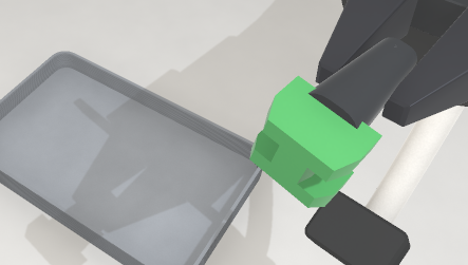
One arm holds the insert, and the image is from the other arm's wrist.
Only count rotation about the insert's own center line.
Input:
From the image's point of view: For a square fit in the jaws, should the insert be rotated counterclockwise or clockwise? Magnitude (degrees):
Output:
Counterclockwise, 13°

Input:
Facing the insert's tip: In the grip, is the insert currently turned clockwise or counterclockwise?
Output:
Clockwise

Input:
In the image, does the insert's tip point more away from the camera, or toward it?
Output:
Toward
